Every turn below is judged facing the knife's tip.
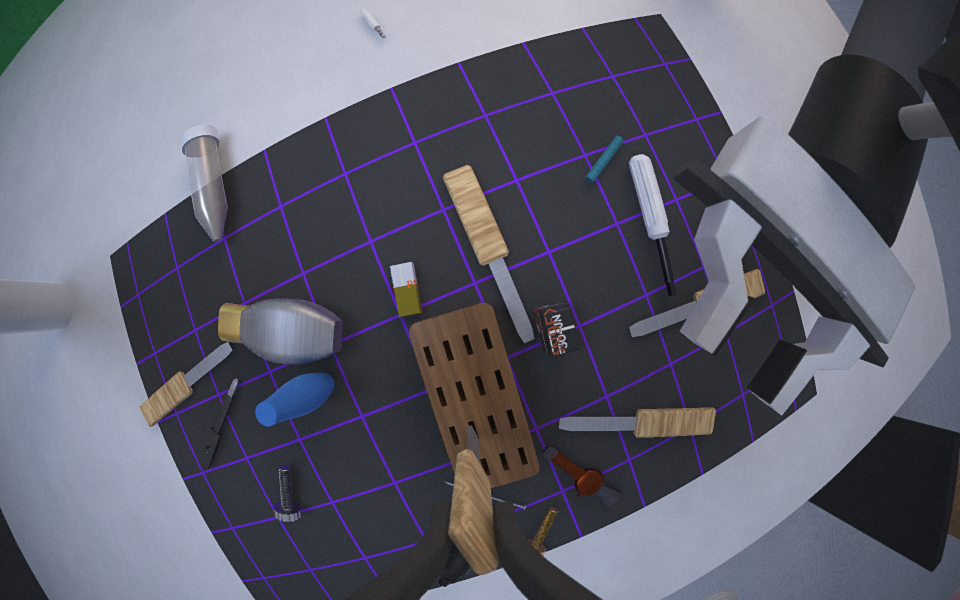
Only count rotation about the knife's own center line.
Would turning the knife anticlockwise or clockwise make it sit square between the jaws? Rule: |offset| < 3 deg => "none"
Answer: Anticlockwise

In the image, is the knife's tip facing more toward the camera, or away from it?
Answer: Away

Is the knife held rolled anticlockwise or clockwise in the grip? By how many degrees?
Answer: 28.0 deg clockwise
